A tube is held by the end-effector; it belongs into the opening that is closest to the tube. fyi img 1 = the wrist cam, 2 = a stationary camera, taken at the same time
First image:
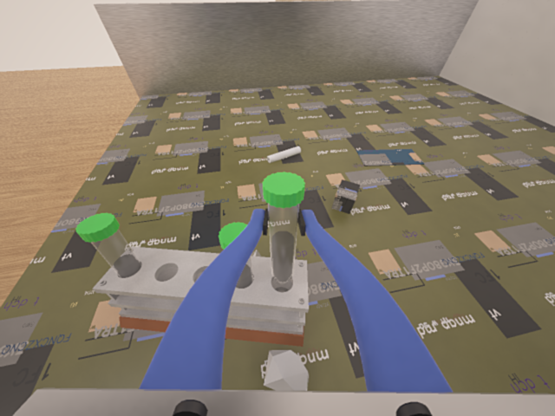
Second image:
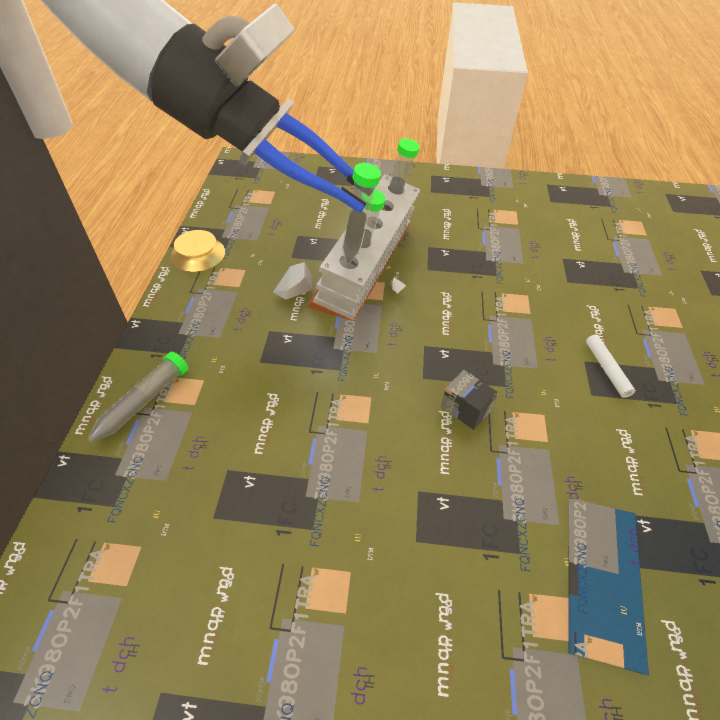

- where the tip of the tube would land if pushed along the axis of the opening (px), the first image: (282, 282)
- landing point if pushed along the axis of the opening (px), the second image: (348, 261)
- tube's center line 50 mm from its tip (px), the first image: (282, 245)

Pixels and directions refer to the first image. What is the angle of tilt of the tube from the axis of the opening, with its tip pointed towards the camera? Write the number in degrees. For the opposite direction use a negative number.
-1.6

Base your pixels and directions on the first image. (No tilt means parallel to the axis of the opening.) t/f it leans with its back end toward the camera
true
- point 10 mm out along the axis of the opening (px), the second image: (350, 254)
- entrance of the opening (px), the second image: (348, 261)
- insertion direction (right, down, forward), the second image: [-0.19, 0.57, 0.80]
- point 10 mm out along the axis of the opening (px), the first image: (282, 275)
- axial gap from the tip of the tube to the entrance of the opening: 0.2 mm
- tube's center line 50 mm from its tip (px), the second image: (356, 221)
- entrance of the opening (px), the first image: (282, 281)

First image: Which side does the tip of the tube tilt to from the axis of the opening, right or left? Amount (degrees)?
right, 1.4°

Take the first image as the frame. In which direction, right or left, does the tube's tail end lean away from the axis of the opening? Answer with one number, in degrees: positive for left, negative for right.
1.4
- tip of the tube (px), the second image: (348, 261)
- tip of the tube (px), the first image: (282, 282)

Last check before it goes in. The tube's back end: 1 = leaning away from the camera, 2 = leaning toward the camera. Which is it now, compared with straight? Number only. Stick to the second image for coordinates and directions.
1

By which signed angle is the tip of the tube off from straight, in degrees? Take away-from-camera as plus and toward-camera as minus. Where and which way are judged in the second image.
-1.7°
